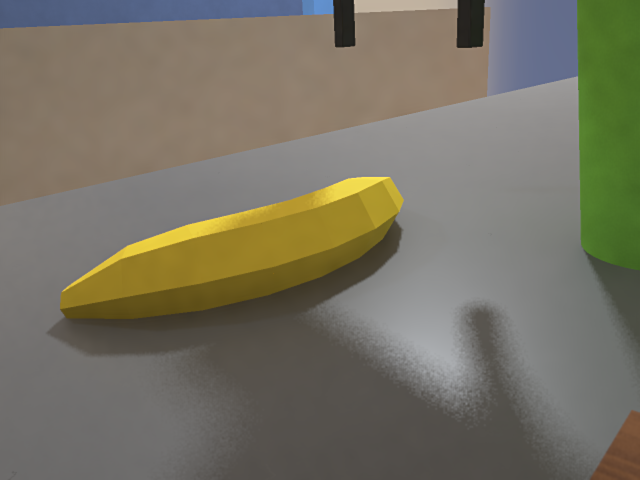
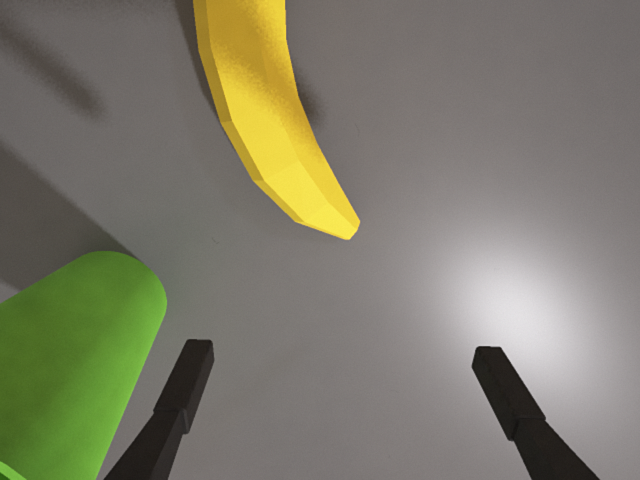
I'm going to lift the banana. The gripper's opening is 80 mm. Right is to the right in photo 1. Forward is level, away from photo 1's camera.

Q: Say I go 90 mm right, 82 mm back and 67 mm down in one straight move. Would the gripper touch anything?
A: Yes.
